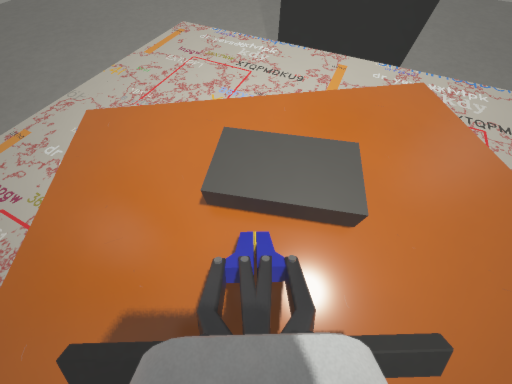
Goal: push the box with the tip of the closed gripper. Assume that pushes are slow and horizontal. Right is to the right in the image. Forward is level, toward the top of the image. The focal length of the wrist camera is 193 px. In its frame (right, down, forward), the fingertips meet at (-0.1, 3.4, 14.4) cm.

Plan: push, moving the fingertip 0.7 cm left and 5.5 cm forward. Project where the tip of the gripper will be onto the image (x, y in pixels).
(247, 177)

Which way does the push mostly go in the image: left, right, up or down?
up

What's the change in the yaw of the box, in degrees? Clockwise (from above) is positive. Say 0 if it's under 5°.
24
